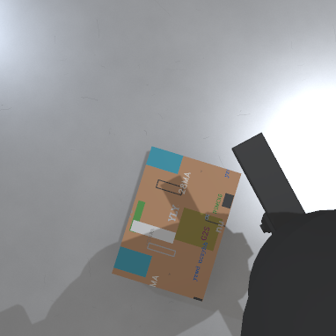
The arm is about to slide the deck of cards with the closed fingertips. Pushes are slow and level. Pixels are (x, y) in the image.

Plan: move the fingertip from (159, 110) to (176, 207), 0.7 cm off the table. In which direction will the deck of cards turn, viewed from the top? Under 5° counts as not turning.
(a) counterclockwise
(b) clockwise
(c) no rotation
c
